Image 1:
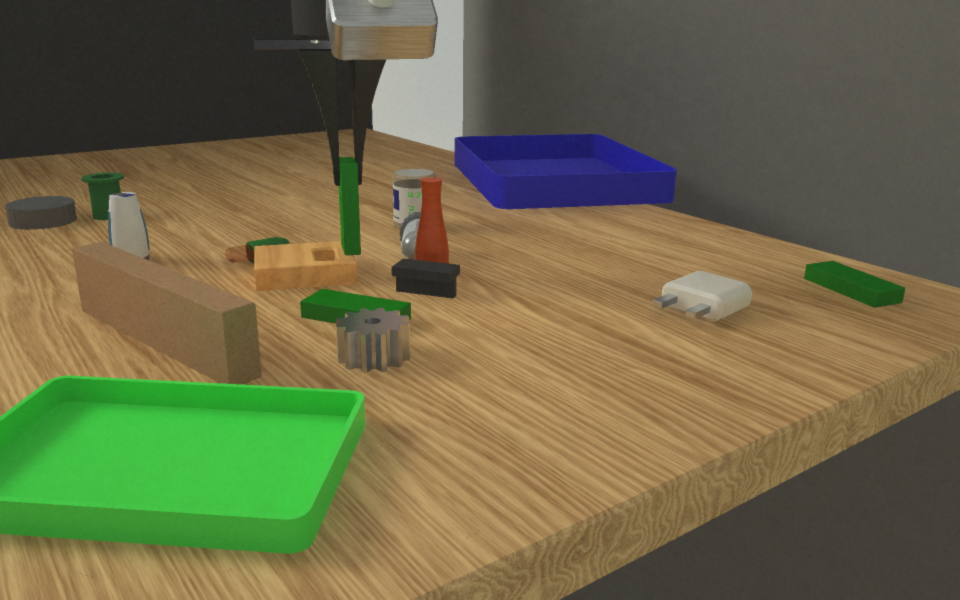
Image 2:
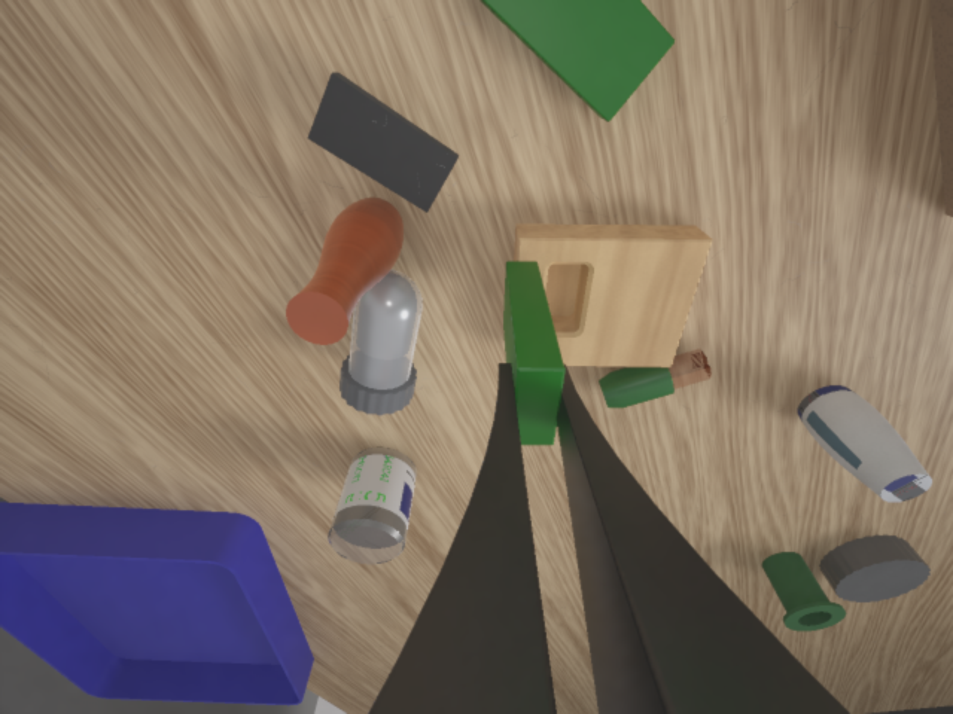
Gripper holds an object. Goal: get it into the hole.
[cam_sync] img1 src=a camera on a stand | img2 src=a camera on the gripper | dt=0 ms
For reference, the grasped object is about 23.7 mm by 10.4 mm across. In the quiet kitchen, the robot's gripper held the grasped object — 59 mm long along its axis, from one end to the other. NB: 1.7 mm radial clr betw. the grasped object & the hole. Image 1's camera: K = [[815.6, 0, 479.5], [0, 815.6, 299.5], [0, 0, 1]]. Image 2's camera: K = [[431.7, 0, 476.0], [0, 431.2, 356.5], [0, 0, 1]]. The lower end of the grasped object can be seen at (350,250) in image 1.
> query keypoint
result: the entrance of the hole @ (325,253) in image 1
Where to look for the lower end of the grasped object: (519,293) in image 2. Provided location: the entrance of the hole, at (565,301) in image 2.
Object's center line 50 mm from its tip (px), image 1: (347,174)
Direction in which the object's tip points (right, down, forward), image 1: [-0.01, 0.94, 0.35]
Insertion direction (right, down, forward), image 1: [-0.01, 0.94, 0.35]
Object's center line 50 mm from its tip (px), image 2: (533,386)
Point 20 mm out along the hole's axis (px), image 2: (574,331)
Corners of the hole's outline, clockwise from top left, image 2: (549,265), (590,265), (579,334), (541,334)
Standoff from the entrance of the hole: 2.9 mm
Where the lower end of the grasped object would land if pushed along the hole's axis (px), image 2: (519,289)
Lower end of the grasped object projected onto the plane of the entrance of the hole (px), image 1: (351,254)
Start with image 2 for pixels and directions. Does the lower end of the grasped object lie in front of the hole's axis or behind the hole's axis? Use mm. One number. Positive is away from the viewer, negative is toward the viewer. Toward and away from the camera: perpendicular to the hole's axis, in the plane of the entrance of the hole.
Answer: -9.1
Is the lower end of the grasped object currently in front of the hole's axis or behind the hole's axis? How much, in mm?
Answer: In front, 9.1 mm
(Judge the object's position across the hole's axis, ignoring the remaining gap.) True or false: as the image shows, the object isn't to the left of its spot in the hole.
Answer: False
